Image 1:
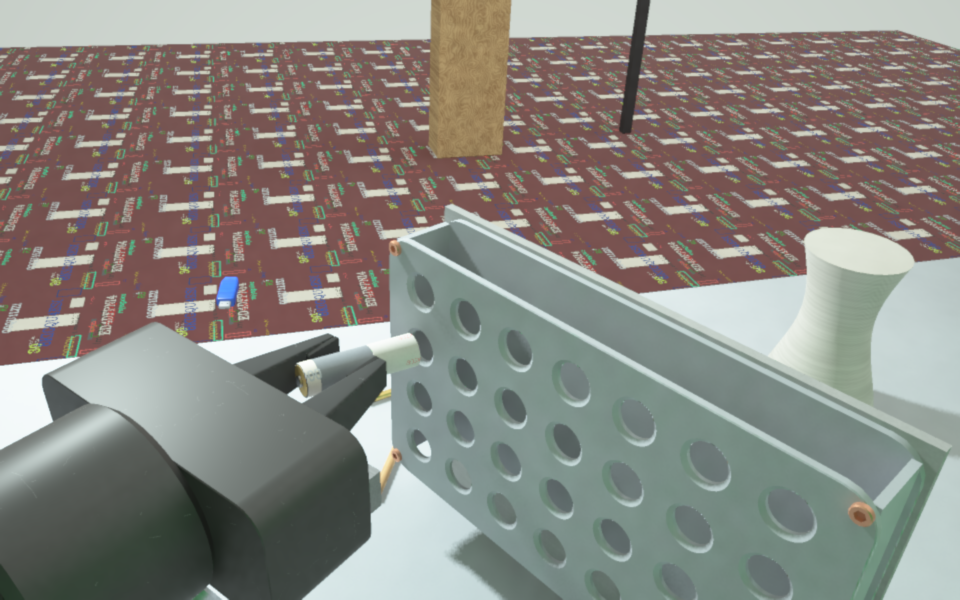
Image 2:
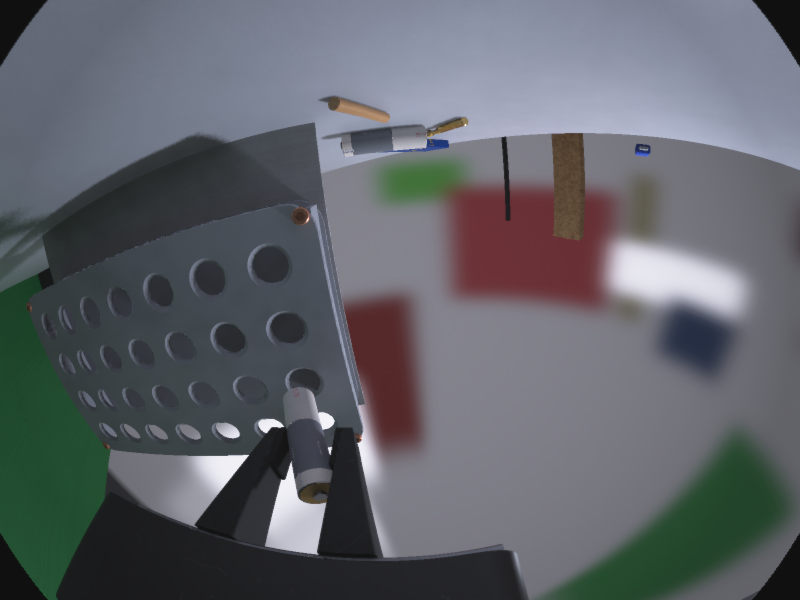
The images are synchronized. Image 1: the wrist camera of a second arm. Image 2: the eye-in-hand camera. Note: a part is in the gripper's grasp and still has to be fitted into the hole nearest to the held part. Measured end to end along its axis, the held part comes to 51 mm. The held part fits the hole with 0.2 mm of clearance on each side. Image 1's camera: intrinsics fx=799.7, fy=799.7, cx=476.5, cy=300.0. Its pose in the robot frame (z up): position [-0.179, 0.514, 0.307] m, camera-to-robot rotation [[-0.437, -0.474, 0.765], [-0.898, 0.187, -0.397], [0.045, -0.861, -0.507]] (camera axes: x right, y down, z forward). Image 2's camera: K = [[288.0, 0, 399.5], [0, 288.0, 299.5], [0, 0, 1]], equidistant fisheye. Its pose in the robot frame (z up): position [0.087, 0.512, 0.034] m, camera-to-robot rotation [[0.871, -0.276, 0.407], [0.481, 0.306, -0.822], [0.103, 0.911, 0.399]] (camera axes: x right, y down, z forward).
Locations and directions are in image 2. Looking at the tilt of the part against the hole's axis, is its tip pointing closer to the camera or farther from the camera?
farther

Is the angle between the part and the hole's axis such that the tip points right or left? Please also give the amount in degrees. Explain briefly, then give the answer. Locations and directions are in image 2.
Tip at x=298, y=399
50 mm back along its center line: x=319, y=494
If it were straight, that would be at x=289, y=497
The difference has a component of 29.6 px right
At about 3.12 px/mm, that's 29.6 / 3.12 = 9.5 mm
Its back end leans asin(9.5 / 50) = 11° that way, so its tip points left
Answer: 11° left

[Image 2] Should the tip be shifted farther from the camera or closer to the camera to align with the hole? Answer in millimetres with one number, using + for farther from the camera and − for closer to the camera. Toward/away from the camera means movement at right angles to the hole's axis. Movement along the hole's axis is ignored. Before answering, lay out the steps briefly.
Image 2: tip at x=298, y=399, hole at x=304, y=383
Image 1: tip at x=413, y=349, hole at x=419, y=347
Let g be the gap along the axis, d the offset away from image 2's camera, and s the offset to the right in image 2
s ≈ -1.8 mm
In image 2 it looks 7.5 mm out along the axis: 0.63 g + 0.78 d + 0.01 s = 7.5
In image 1 it looks 3.0 mm out along the axis: 0.84 g - 0.48 d + 0.24 s = 3.0
Solving: g = 6.6 mm, d = 4.3 mm
Answer: -4.3

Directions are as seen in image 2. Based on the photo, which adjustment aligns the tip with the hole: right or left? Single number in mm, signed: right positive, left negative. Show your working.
Tip at x=298, y=399, hole at x=304, y=383
Gap along the axis ≈ 6.5 mm
Pushed straight in, it lands at x=299, y=390
Its miss has a component of 3.8 px left
Scale that way ≈ 2.16 px/mm
Offset = 3.8 / 2.16 = 1.8 mm
Answer: 1.8
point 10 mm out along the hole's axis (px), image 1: x=401, y=355
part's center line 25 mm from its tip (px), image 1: x=359, y=364
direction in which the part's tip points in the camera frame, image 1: [0.85, -0.22, 0.49]
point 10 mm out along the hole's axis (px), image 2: x=302, y=397
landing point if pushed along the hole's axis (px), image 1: x=424, y=344
